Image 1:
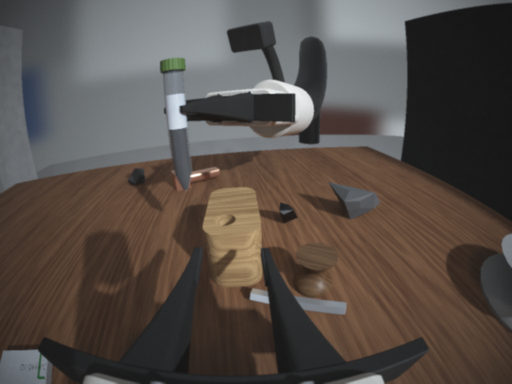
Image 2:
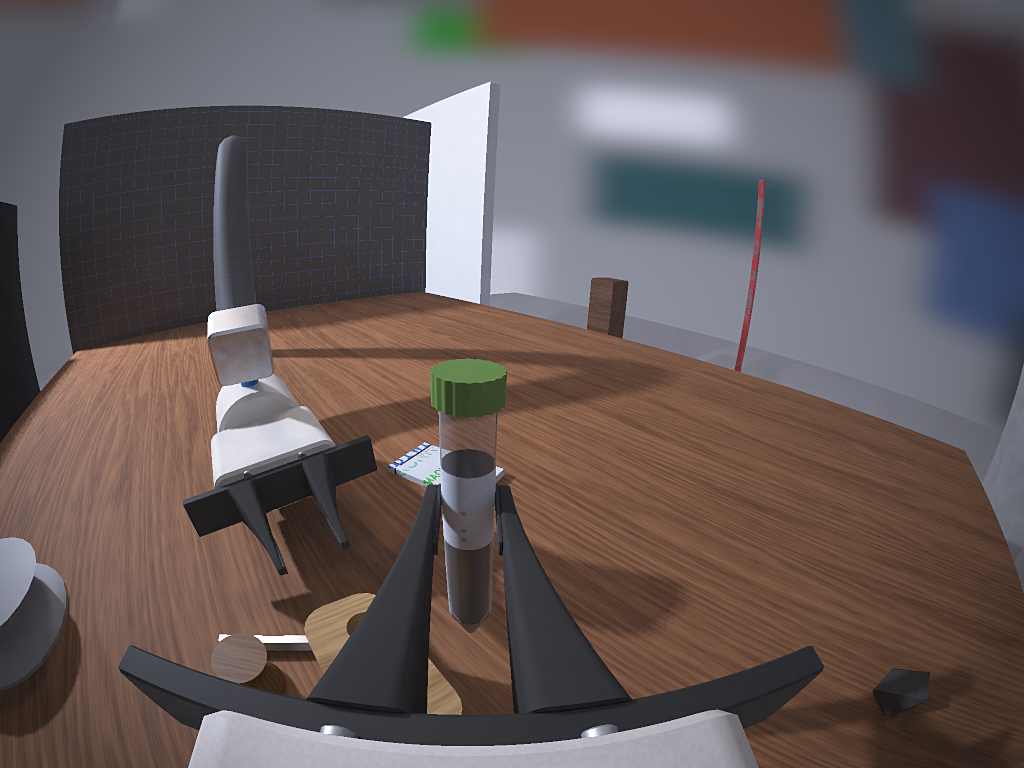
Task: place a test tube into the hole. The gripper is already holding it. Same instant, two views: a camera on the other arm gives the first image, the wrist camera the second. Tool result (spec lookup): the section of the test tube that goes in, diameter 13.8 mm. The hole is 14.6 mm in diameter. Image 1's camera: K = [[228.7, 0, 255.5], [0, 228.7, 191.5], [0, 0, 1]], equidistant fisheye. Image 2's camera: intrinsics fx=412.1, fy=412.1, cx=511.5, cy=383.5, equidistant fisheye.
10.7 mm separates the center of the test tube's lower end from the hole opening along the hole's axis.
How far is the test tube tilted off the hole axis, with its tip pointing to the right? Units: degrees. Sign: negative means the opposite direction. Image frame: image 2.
0
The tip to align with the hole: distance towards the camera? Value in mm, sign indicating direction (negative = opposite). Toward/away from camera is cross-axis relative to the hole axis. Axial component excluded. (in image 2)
-15.5
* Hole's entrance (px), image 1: (224, 219)
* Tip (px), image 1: (186, 190)
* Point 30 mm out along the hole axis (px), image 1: (219, 175)
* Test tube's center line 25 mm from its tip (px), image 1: (181, 157)
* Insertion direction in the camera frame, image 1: [0.04, 0.92, 0.40]
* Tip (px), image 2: (470, 629)
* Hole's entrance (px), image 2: (364, 626)
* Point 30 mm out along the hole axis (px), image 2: (349, 574)
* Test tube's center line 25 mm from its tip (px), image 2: (469, 583)
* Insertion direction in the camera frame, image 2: [-0.05, 0.94, 0.35]
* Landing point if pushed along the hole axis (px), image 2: (471, 645)
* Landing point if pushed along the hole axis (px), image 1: (188, 202)
